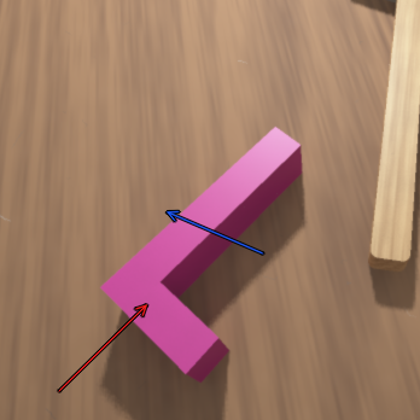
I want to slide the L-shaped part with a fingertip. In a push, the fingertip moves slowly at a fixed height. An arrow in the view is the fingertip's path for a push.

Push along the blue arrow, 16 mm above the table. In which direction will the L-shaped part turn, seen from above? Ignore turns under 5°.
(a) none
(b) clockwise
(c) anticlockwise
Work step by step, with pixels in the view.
The push goes from [262, 253] to [167, 212].
In the view, it goes mostly left.
The center of mass is at [207, 247].
The push's line passes above the center of mass.
Pushing left, above the center of mass, turns it counterclockwise.
Answer: c
